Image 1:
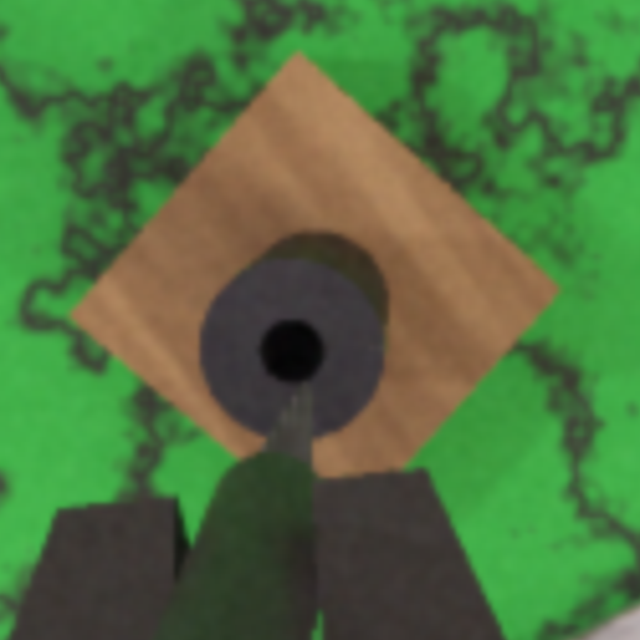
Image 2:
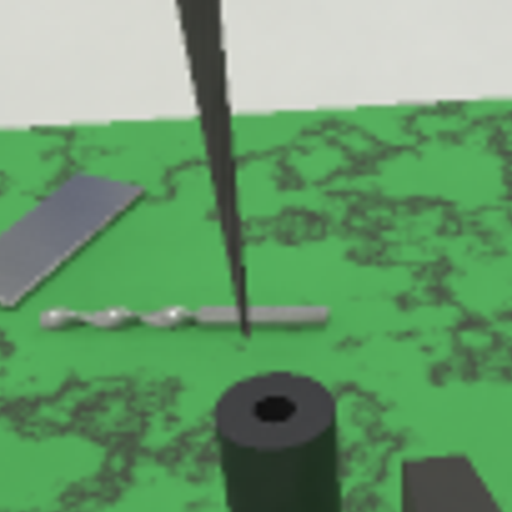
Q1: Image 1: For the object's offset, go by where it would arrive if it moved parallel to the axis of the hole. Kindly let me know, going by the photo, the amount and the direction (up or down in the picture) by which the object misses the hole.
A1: Down, 2 mm

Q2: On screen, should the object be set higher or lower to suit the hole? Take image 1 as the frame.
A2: higher

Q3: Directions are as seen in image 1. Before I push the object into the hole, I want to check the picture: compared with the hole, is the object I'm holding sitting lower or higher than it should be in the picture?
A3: lower

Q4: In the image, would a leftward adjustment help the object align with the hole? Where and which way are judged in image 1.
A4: Yes

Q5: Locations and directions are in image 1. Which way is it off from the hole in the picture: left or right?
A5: Right

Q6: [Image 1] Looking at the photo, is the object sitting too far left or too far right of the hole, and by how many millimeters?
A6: Too far right, 2 mm

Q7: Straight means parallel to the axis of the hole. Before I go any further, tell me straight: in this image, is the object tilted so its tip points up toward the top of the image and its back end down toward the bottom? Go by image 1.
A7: Yes
